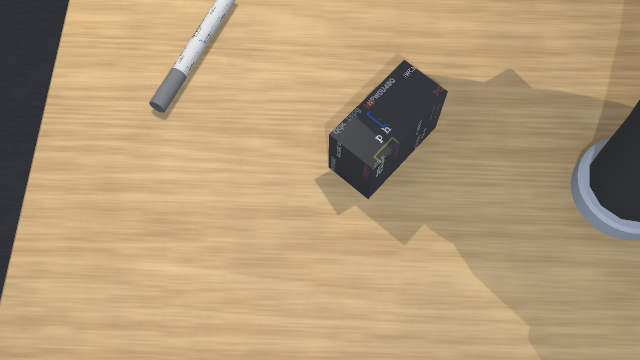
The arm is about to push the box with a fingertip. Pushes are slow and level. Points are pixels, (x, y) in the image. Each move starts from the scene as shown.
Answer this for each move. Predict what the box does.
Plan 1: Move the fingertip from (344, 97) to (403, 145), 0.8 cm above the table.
It slides, and turns clockwise by about 40° (seen from above).
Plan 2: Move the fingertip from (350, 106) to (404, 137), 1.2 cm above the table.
It slides, and turns clockwise by about 40° (seen from above).
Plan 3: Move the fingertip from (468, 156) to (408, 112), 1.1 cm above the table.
It slides, and turns counterclockwise by about 45° (seen from above).
